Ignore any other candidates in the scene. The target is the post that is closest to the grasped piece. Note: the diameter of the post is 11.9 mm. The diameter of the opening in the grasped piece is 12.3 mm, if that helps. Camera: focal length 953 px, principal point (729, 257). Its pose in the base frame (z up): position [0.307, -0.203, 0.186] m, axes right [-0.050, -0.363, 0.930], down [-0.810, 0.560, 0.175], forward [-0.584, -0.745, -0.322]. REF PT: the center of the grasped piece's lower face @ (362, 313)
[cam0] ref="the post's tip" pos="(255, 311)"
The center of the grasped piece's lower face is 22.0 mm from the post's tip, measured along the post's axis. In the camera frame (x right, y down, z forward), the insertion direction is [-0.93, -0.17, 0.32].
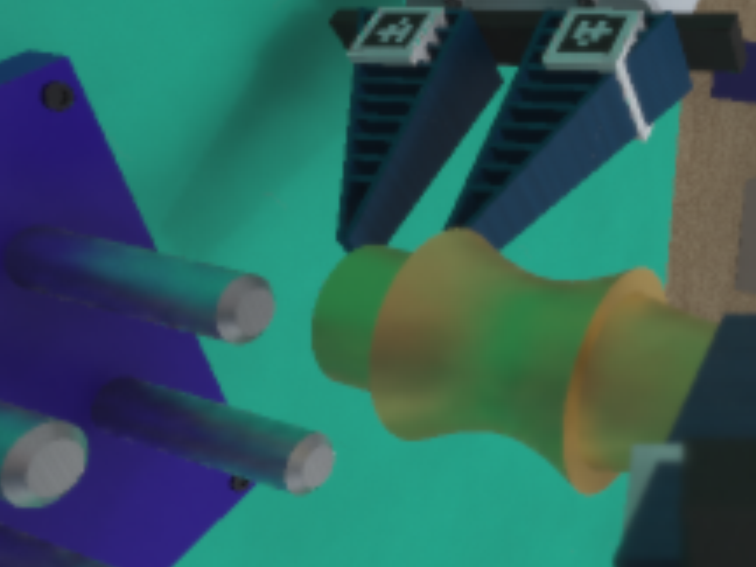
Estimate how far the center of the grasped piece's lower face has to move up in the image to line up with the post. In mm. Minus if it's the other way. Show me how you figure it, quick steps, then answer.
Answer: Leading end at (362, 313), post at (255, 311)
Gap along the axis ≈ 22.0 mm
Pushed straight on, it lands at (253, 287)
Its miss has a component of 23.0 px up in the image
Scale that way ≈ 6.19 px/mm
Offset = 23.0 / 6.19 = 3.7 mm
So: -3.7

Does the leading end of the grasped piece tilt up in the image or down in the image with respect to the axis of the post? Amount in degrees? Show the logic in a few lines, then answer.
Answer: Leading end at (362, 313)
50 mm back along its center line: (654, 388)
If it were straight, that would be at (652, 383)
The difference has a component of 4.9 px down in the image
At about 7.25 px/mm, that's 4.9 / 7.25 = 0.7 mm
Its tail end leans asin(0.7 / 50) = 1° that way, so its leading end points up in the image
So: Up, 1°

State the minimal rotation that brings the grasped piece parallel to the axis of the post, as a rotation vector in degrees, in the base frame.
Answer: [0, 2, 0]

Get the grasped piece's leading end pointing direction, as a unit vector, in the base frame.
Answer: [0.03, 0.01, -1.00]

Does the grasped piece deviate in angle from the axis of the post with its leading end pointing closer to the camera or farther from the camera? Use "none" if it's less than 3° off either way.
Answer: none

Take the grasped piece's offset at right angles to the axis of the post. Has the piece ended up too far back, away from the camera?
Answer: No

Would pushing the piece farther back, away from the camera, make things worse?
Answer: No

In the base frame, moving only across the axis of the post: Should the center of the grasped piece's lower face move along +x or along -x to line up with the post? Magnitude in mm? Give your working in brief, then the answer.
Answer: Move down in the image ≈ 3.7 mm, along [-0.67, 0.74, 0.00]
Move farther from the camera ≈ 2.1 mm, along [-0.74, -0.67, 0.00]
x: 3.7 × -0.67 + 2.1 × -0.74 = -4.0 mm
So: -x, 4.0 mm

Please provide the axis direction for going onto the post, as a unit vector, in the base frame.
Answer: [0.00, 0.00, -1.00]

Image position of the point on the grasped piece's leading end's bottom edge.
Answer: (339, 383)

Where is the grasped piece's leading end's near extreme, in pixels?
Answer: (314, 301)

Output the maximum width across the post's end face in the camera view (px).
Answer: 49 px

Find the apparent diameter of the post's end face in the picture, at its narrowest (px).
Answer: 36 px

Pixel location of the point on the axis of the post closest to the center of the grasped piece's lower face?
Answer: (363, 338)
